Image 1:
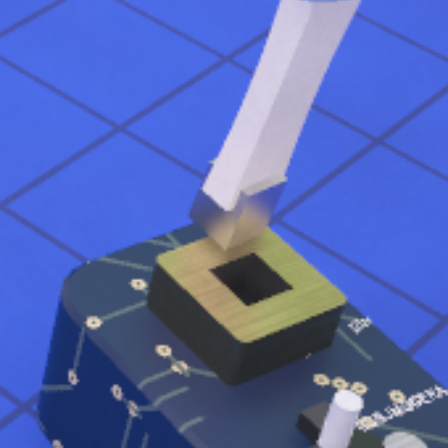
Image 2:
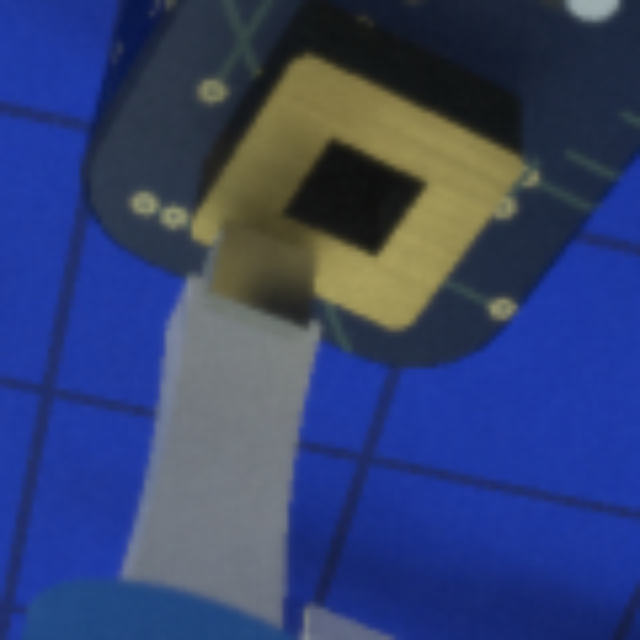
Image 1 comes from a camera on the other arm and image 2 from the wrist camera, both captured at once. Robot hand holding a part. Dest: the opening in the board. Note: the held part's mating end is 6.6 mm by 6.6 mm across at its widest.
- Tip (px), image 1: (225,225)
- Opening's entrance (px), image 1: (251,278)
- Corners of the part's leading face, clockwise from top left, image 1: (187,217), (225,200), (263,234), (225,251)
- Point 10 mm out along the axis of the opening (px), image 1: (270,213)
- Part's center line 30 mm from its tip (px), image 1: (309,26)
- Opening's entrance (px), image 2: (354,198)
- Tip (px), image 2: (253,274)
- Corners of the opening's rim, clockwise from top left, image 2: (331,136), (429,182), (376,258), (280,214)
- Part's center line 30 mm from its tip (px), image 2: (203,568)
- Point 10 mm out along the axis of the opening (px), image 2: (345,296)
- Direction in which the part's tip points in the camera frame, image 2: [0.04, -0.55, 0.83]
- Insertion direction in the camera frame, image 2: [0.04, -0.64, 0.77]
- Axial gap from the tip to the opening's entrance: 0.6 mm
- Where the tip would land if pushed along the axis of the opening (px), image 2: (253,268)
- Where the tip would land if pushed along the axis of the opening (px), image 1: (224,229)
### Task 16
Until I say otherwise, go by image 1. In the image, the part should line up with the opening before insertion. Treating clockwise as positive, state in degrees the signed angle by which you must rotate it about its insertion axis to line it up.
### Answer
+5°
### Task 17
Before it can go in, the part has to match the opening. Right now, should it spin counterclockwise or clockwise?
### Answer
clockwise
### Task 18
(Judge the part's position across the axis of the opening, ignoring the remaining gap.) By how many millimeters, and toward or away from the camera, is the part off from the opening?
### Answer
7.6 mm away from the camera.
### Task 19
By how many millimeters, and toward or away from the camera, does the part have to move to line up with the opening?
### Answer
7.6 mm toward the camera.
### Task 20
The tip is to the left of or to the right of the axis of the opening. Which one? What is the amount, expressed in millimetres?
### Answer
Left, 4.5 mm
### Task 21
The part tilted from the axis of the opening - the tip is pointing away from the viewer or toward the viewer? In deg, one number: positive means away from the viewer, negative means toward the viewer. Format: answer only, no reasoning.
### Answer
1
